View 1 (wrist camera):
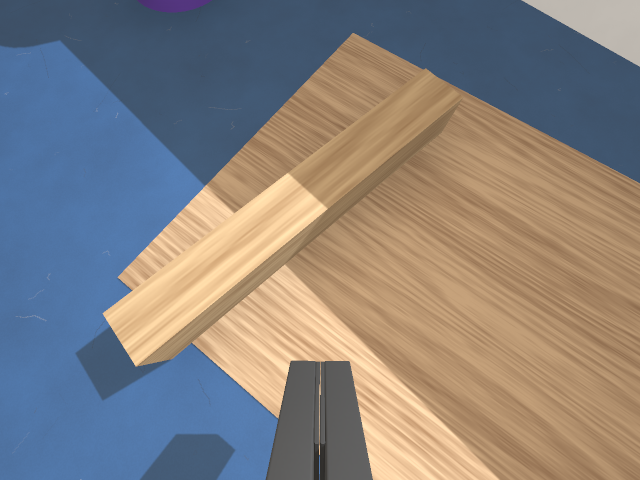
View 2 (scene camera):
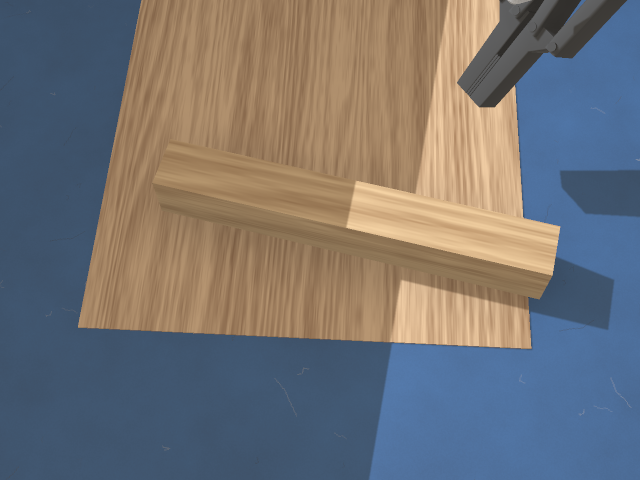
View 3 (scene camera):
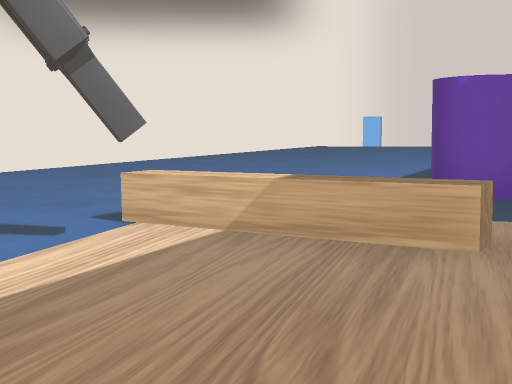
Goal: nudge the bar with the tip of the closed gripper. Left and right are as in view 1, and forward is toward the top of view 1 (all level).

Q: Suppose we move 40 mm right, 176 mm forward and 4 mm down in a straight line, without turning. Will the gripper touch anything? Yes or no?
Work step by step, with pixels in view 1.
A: Path of the gripper's tip: (320, 379) to (393, 21)
Height above the table: 57 mm to 52 mm
Nothing is in the way.
Answer: No
